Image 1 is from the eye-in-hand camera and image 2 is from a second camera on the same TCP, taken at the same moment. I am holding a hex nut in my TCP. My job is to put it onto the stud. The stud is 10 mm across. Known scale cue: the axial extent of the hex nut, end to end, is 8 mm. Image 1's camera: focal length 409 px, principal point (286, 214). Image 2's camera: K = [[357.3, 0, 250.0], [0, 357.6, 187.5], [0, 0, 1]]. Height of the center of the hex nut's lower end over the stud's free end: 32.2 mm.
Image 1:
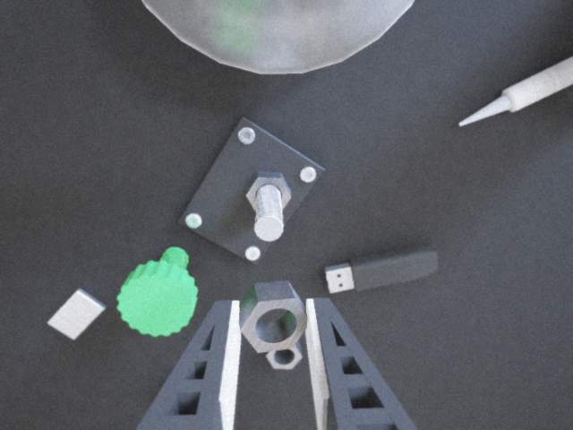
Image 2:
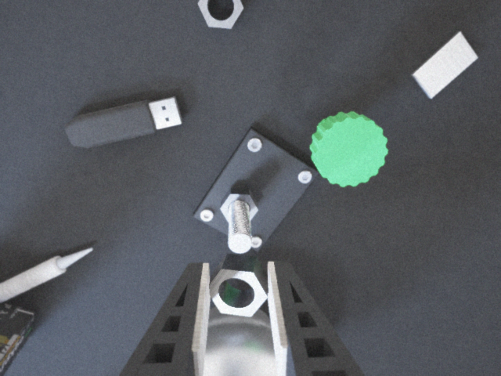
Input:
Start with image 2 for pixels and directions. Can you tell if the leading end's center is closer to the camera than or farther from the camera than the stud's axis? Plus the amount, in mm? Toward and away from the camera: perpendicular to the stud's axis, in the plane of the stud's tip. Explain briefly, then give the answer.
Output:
Image 2: leading end at (241, 276), stud at (240, 243)
Image 1: leading end at (269, 306), stud at (268, 228)
Let g be the gap along the axis, d the offset away from image 2's camera, and s the offset to the right in image 2
s ≈ 0.0 mm
In image 2 it looks 10.1 mm out along the axis: 0.53 g + 0.85 d = 10.1
In image 1 it looks 21.1 mm out along the axis: 0.43 g - 0.9 d + 0.02 s = 21.1
Solving: g = 32.1 mm, d = -8.1 mm
=> closer, 8.1 mm
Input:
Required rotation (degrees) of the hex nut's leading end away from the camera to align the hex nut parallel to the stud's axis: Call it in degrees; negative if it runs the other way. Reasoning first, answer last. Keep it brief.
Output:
Leading end at (241, 276)
10 mm back along its center line: (235, 296)
If it were straight, that would be at (241, 297)
The difference has a component of 0.5 px closer to the camera
At about 2.74 px/mm, that's 0.5 / 2.74 = 0.2 mm
Its rear end leans asin(0.2 / 10) = 1° that way, so its leading end points farther from the camera
=> -1
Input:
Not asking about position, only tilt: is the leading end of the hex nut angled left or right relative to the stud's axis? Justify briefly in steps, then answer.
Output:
Leading end at (241, 276)
10 mm back along its center line: (235, 296)
If it were straight, that would be at (241, 297)
The difference has a component of 6.3 px left
At about 3.43 px/mm, that's 6.3 / 3.43 = 1.8 mm
Its rear end leans asin(1.8 / 10) = 10° that way, so its leading end points right
=> right
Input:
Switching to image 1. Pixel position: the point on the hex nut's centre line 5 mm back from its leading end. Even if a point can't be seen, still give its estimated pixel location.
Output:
(273, 317)
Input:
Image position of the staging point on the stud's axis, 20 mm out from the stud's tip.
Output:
(269, 257)
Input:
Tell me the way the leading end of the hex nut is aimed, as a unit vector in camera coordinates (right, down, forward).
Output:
[-0.22, -0.40, 0.89]
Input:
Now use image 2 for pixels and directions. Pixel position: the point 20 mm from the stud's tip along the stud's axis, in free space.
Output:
(241, 273)
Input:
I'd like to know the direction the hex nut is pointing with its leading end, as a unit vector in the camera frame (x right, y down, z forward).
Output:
[0.14, -0.38, 0.92]
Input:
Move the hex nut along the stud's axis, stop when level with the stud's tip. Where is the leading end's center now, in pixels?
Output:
(239, 226)
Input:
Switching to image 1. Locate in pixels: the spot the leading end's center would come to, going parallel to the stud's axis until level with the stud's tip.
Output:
(269, 250)
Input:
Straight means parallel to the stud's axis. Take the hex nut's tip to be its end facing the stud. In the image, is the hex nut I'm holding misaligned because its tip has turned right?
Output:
No
